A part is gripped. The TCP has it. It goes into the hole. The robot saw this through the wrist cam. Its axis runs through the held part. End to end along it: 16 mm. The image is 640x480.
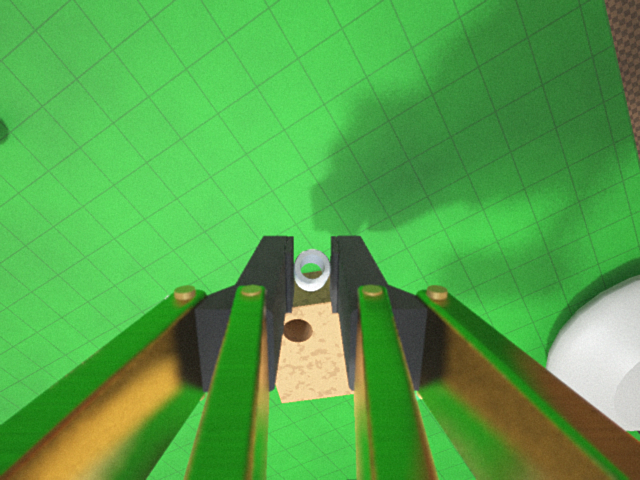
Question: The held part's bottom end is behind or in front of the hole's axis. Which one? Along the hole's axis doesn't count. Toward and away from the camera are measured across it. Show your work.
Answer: Leading end at [310, 273], hole at [297, 330]
Gap along the axis ≈ 4.6 mm
Pushed straight in, it lands at [311, 268]
Its miss has a component of 63.3 px toward the viewer
Scale that way ≈ 1.87 px/mm
Offset = 63.3 / 1.87 = 33.9 mm
Final answer: in front
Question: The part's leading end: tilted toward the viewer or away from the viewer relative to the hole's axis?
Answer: away
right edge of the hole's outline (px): [312, 331]
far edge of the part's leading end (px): [310, 290]
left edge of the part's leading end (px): [294, 273]
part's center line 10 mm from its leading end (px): [311, 269]
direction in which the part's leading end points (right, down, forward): [-0.06, 0.24, 0.97]
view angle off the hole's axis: 41 degrees
